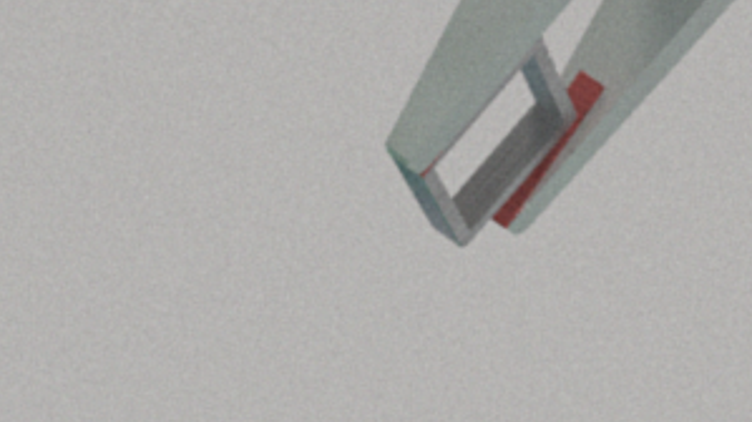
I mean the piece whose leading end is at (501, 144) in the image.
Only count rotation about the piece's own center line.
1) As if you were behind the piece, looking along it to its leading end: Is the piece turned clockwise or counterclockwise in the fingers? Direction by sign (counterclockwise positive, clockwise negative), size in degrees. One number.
+13.4
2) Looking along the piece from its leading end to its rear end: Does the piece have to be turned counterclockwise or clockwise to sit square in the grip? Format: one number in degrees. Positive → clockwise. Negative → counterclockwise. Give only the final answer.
-13.4
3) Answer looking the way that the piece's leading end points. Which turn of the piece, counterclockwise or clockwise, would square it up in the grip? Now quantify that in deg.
clockwise, 13.4°
